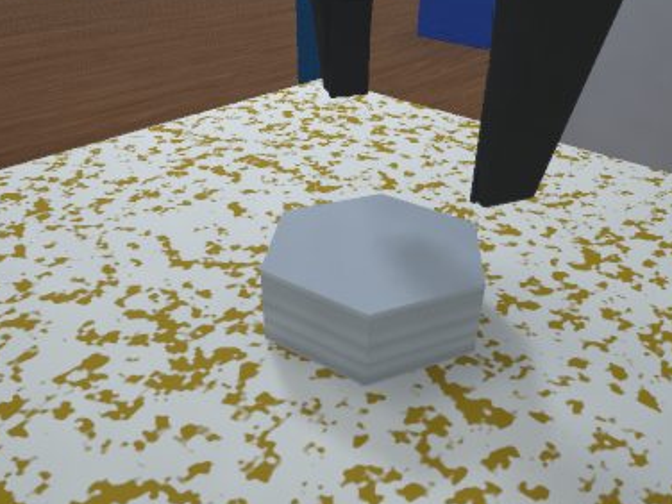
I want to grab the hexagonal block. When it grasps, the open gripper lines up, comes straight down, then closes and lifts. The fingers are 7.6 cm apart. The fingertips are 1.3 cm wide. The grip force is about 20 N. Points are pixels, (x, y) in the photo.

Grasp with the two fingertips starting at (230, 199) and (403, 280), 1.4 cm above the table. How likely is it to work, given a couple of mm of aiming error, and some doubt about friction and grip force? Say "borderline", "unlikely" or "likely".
unlikely
